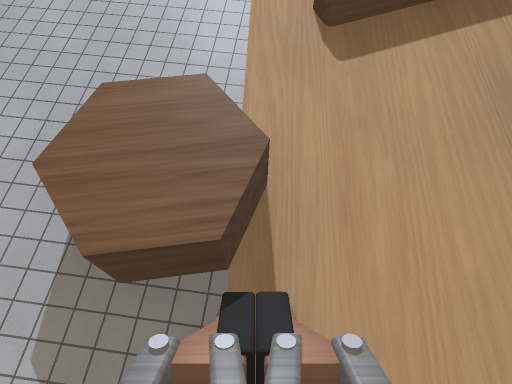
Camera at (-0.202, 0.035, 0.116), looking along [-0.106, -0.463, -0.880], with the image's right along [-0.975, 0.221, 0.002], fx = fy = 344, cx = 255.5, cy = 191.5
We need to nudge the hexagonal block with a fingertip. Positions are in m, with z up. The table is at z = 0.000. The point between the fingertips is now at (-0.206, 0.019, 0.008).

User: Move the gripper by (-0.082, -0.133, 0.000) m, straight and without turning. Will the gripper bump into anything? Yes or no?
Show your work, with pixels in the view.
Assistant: Path of the gripper's tip: (255, 315) to (357, 6)
Height above the table: 0.008 m to 0.008 m
After 0.016 m, a finger hits the hexagonal block at (223, 252).
Answer: Yes
